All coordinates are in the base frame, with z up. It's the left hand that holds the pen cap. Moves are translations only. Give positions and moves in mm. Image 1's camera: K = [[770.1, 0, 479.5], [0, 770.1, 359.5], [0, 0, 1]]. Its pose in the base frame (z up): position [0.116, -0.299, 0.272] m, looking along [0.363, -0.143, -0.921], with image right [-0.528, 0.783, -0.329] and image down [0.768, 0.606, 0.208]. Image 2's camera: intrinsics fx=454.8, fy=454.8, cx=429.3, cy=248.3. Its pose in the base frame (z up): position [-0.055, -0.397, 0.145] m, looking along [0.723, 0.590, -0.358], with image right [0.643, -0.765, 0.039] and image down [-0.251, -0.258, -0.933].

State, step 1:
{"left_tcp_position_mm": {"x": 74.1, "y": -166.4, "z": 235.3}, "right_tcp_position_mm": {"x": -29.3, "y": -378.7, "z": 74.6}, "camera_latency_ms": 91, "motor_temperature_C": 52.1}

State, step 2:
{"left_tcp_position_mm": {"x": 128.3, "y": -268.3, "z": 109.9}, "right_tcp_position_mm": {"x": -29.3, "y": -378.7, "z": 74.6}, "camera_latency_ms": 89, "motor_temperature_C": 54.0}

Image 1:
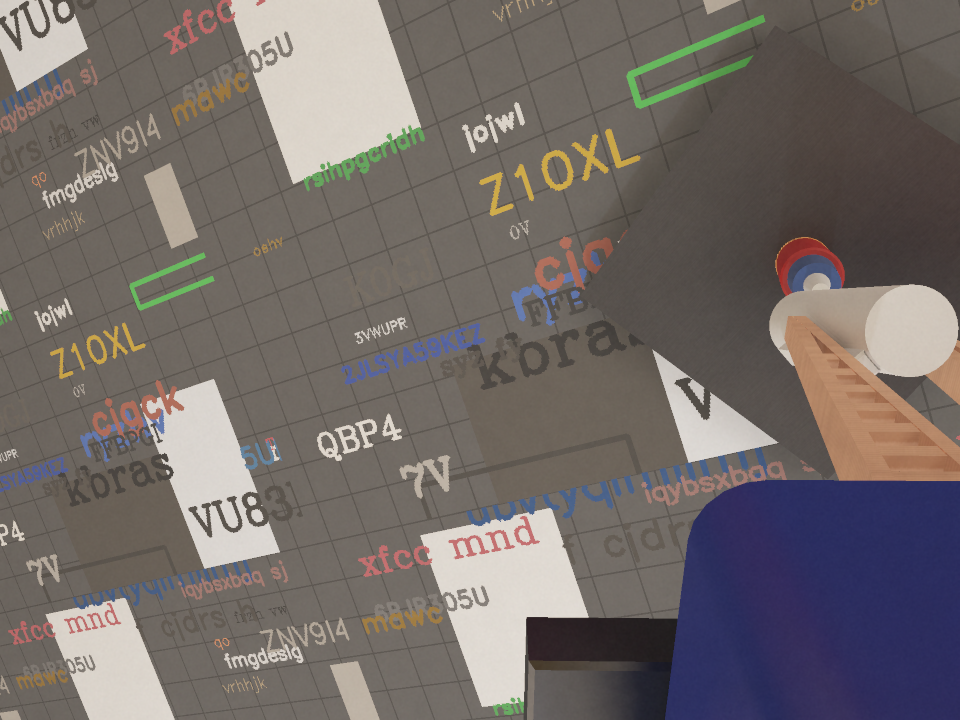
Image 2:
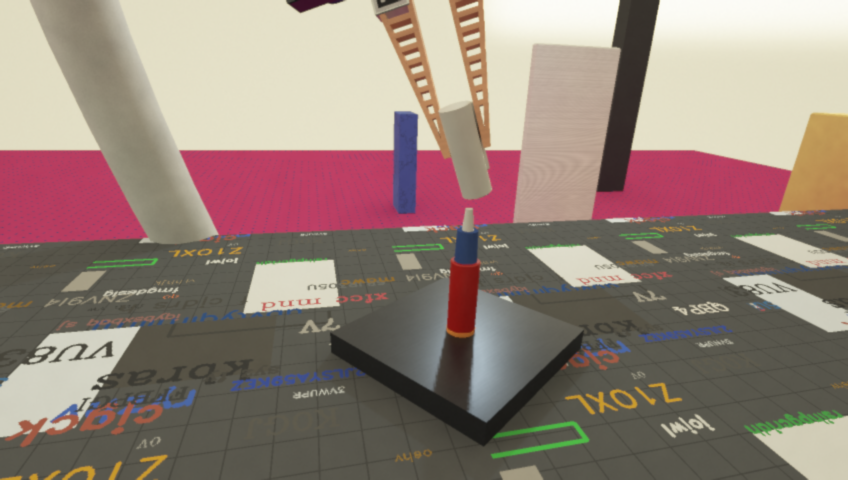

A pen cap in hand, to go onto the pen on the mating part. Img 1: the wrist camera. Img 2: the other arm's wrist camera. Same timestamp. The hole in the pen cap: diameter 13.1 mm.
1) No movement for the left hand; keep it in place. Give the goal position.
{"x": 128.3, "y": -268.3, "z": 109.9}
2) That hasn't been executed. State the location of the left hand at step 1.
{"x": 74.1, "y": -166.4, "z": 235.3}
